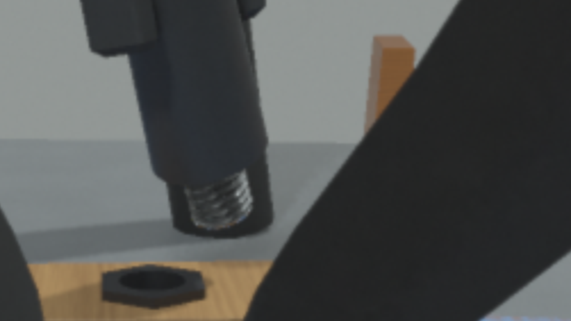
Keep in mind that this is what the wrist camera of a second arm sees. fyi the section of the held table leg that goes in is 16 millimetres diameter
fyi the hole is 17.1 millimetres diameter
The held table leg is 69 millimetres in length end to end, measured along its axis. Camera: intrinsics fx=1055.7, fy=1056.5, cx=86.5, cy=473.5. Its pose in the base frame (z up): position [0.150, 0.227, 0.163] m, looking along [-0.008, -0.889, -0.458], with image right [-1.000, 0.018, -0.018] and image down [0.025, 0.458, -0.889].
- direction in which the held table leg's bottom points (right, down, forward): [0.28, 0.69, 0.67]
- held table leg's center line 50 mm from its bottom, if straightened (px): (231, 0)
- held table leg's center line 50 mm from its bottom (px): (180, 23)
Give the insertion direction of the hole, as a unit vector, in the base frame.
[0.00, 0.00, -1.00]
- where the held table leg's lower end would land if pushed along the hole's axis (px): (220, 262)
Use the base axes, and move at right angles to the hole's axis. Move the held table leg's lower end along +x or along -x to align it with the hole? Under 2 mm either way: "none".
+x
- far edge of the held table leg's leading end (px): (220, 198)
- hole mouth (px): (152, 280)
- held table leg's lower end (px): (222, 212)
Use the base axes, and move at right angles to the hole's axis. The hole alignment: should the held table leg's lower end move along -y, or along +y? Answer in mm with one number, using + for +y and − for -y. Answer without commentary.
+14.8
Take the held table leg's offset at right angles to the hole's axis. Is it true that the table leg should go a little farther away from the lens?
No
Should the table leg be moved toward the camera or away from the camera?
toward the camera
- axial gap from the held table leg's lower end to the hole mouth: 13.1 mm
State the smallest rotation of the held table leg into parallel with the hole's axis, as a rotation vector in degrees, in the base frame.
[16, -16, 0]
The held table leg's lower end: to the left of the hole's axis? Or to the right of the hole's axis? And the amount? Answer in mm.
right, 17.4 mm
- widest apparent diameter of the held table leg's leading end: 57 px
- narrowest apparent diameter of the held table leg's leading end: 29 px
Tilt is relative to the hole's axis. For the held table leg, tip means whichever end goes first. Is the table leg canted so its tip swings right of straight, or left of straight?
Right
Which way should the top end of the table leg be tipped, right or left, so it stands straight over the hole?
It should be tipped right.
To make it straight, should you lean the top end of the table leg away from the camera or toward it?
away
